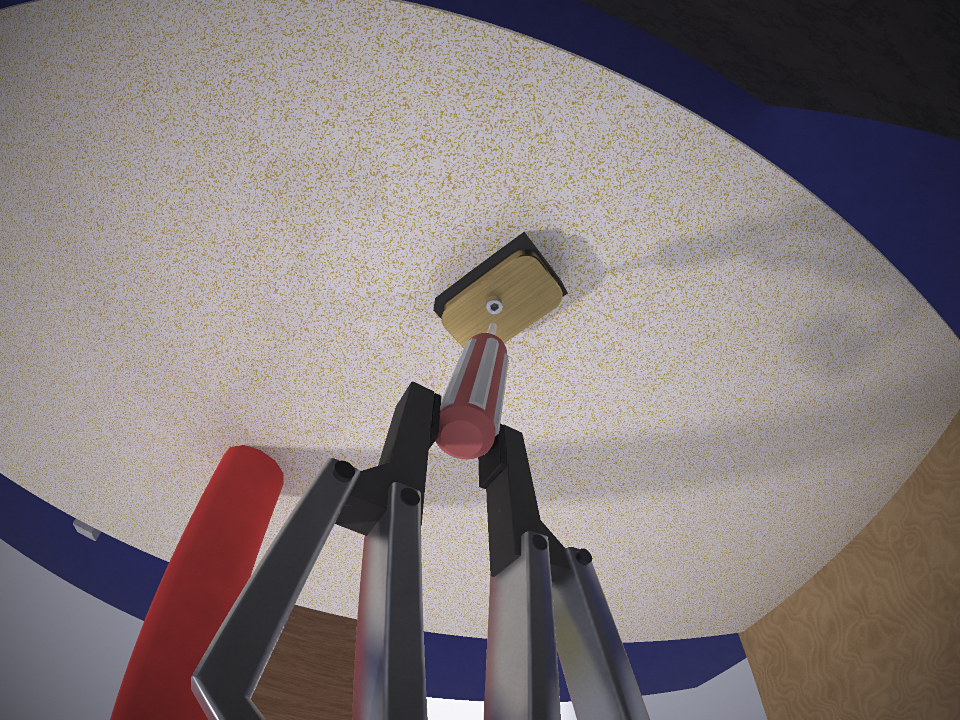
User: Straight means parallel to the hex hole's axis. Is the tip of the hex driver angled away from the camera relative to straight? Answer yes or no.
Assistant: yes

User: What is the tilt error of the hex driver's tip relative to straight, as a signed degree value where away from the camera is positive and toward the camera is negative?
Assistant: +11°

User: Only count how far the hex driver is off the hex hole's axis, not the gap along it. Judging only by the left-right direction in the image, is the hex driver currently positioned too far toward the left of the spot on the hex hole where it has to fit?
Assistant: Yes

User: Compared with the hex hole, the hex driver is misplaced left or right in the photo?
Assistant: Left

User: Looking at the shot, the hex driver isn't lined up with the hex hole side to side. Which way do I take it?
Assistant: Right

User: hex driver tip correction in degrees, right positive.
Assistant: -6

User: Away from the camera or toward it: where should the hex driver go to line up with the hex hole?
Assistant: Away from it
